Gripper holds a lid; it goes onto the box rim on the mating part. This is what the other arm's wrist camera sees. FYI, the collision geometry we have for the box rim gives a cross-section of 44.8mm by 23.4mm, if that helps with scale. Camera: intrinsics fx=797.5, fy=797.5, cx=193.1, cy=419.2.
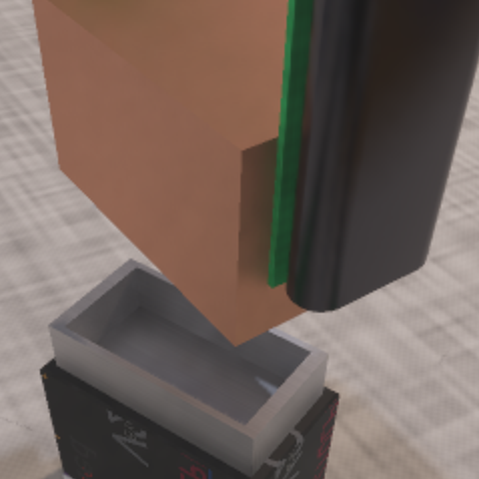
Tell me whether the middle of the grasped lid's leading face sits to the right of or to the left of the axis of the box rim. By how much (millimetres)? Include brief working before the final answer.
Leading end at (216, 216), box rim at (185, 339)
Gap along the axis ≈ 25.0 mm
Pushed straight on, it lands at (215, 333)
Its miss has a component of 30.0 px right
Scale that way ≈ 5.63 px/mm
Offset = 30.0 / 5.63 = 5.3 mm
Final answer: right, 5.3 mm

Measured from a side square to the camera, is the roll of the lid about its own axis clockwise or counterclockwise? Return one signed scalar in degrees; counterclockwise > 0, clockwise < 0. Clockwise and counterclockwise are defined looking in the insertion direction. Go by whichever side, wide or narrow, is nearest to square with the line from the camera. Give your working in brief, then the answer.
Across its leading end, its midline runs from (137, 249) to (290, 185)
Square to the camera, that would run from (124, 216) to (309, 216)
So it's rolled about 35° counterclockwise
Final answer: +35

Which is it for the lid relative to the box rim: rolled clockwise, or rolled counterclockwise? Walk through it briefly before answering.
Across its leading end, its midline runs from (137, 249) to (290, 185)
Matched to the box rim, that would run from (159, 264) to (267, 173)
So it's rolled about 20° clockwise
Final answer: clockwise

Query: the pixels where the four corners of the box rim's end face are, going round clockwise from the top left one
(48, 325), (130, 258), (329, 353), (253, 439)

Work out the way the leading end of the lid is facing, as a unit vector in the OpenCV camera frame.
[0.01, 0.64, 0.77]

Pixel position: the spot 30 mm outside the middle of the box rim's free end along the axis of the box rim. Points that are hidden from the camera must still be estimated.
(181, 193)

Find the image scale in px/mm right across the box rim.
5.6
